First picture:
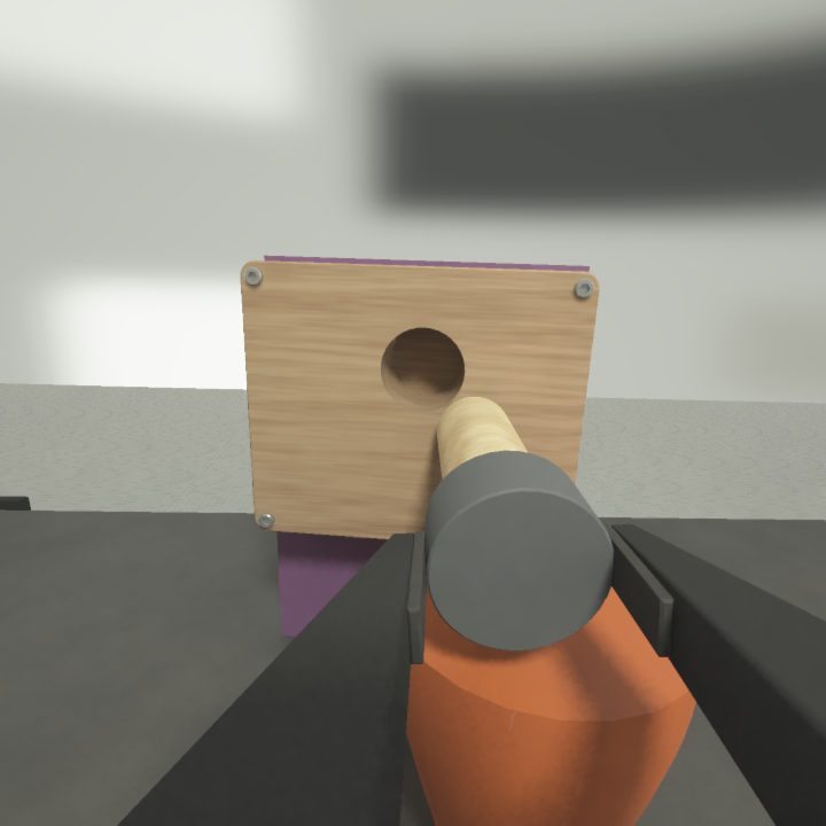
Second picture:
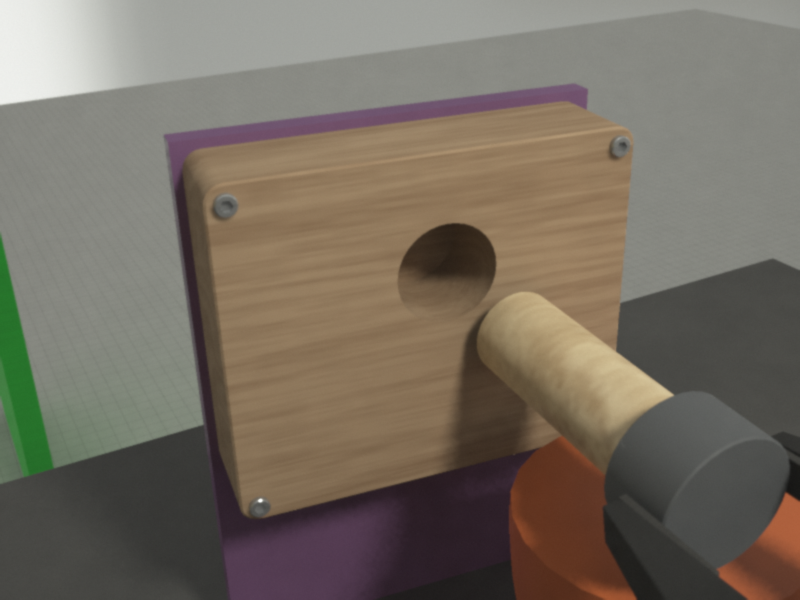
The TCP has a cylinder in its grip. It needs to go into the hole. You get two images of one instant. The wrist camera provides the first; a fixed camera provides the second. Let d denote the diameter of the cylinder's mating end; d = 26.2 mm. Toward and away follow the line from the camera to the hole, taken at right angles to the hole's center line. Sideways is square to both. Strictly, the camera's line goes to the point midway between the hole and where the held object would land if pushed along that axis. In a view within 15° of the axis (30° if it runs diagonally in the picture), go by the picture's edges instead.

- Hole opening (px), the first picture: (422, 370)
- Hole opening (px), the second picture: (447, 273)
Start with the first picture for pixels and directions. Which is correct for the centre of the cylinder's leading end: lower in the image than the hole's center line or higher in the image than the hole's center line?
Lower
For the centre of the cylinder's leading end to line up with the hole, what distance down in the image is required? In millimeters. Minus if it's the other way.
-21
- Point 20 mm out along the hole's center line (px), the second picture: (477, 302)
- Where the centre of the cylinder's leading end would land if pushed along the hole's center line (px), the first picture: (473, 428)
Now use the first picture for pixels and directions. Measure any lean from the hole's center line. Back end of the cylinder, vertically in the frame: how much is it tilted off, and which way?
2°, down
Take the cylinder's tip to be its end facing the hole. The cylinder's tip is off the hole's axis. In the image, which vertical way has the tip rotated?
Up
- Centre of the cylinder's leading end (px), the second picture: (515, 332)
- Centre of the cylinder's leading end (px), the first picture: (473, 431)
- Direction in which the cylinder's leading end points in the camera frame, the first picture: [-0.01, -0.31, 0.95]
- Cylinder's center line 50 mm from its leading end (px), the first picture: (493, 491)
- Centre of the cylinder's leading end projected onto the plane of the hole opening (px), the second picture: (507, 324)
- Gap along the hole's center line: 5 mm
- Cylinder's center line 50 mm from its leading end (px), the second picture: (620, 419)
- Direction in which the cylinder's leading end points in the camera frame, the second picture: [-0.44, -0.42, 0.79]
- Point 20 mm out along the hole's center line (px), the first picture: (417, 380)
